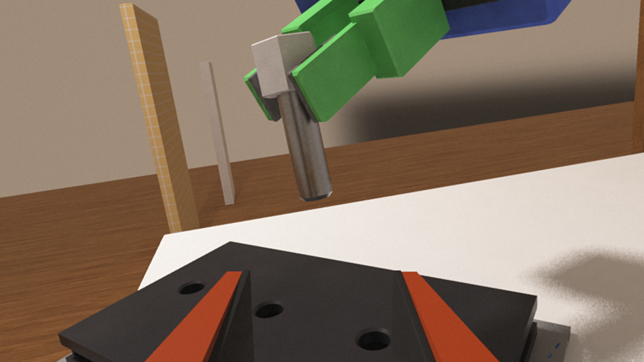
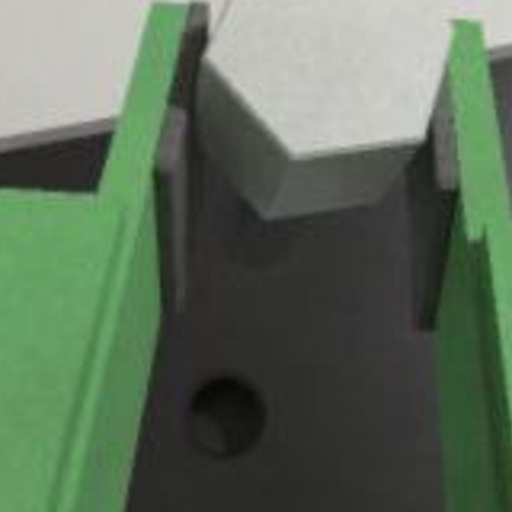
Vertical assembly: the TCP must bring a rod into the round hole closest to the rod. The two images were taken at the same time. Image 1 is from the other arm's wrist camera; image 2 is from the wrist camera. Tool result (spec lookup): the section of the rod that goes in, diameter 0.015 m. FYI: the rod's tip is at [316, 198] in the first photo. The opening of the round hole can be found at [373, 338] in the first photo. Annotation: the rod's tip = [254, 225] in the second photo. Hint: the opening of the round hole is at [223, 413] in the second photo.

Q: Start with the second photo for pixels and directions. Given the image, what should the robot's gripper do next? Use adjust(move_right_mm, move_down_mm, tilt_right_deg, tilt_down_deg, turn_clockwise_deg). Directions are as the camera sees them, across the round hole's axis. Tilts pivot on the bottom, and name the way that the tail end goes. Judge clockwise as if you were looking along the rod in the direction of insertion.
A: adjust(-8.3, 17.8, -8, -1, 0)
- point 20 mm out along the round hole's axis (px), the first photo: [370, 302]
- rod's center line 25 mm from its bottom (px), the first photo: [304, 141]
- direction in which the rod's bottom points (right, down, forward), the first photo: [0.20, 0.97, 0.14]
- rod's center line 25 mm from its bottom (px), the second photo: [276, 173]
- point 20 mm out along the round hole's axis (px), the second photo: [218, 398]
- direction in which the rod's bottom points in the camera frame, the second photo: [-0.15, 0.45, 0.88]
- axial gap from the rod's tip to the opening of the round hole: 77 mm
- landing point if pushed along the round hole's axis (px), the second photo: [262, 330]
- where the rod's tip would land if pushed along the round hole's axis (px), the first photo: [336, 350]
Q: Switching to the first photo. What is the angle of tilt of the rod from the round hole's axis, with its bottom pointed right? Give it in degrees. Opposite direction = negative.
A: 5
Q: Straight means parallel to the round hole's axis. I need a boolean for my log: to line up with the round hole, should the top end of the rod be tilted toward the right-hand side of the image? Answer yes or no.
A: yes
